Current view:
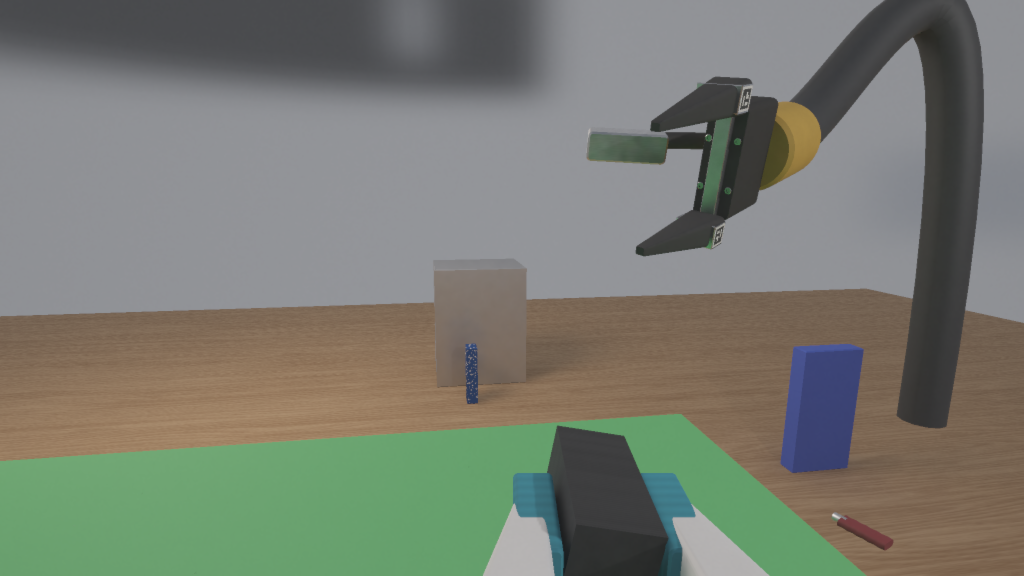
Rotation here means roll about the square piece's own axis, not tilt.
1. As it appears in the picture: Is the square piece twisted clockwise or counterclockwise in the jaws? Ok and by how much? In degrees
10 degrees clockwise

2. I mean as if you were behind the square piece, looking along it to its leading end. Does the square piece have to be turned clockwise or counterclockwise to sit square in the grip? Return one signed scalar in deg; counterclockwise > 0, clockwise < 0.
10
